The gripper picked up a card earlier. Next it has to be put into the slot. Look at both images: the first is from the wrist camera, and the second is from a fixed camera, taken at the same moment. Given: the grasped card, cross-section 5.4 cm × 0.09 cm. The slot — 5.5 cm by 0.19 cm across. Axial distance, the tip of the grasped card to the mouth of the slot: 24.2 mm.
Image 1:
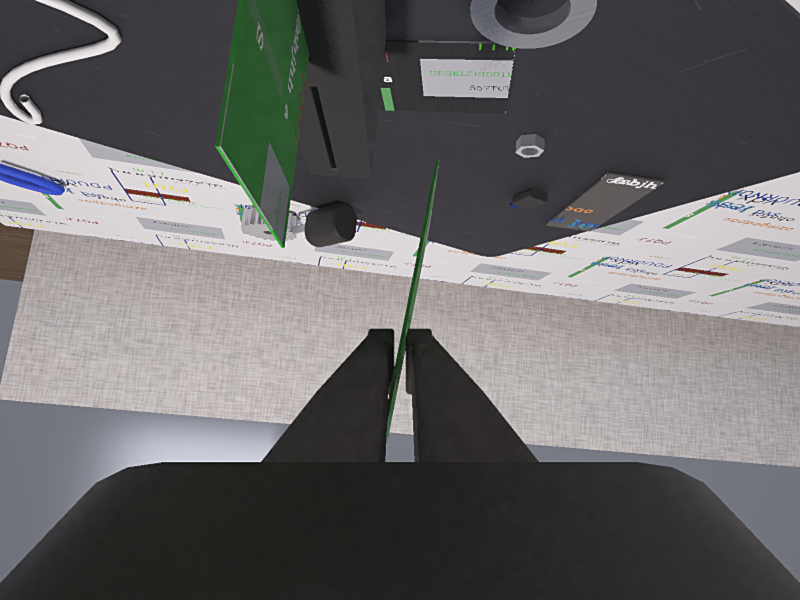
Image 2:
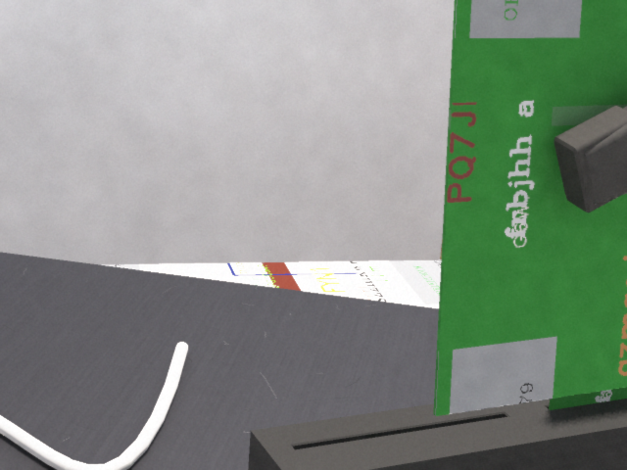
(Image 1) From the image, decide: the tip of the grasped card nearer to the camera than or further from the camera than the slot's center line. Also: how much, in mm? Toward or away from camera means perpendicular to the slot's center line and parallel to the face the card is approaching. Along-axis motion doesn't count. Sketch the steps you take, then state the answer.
Image 1: leading end at [432, 198], slot at [325, 133]
Image 2: leading end at [552, 398], slot at [404, 429]
Let g be the gap along the axis, d the offset away from image 1's camera, and s the offset to the right in image 1
s ≈ 35.3 mm
In image 1 it looks 13.7 mm out along the axis: 0.89 g + 0.45 d - 0.04 s = 13.7
In image 2 it looks 28.5 mm across the axis (right is positive): -0.89 d + 0.45 s = 28.5
Solving: g = 24.1 mm, d = -14.2 mm
So: nearer, 14.2 mm

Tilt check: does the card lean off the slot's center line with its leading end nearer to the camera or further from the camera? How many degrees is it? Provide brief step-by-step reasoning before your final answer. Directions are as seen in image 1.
If it were straight, the card would be seen about 68° from end-on
It's seen about 68° from end-on
Its tail end leans 68 - 68 = 0°
So: 0°

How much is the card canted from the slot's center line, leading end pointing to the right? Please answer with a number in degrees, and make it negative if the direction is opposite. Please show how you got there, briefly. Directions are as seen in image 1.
Leading end at [432, 198]
50 mm back along its center line: [399, 362]
If it were straight, that would be at [419, 364]
The difference has a component of 19.7 px to the left
At about 3.53 px/mm, that's 19.7 / 3.53 = 5.6 mm
Its tail end leans asin(5.6 / 50) = 6° that way, so its leading end points to the right
So: 6

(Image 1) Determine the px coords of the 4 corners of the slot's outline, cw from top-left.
[310, 87], [317, 88], [336, 168], [331, 168]

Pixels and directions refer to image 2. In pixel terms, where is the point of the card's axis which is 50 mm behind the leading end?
[570, 149]

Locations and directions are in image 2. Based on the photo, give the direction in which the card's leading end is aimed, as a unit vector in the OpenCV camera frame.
[-0.03, 0.97, 0.22]

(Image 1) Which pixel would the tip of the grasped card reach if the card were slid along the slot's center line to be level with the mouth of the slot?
[437, 125]
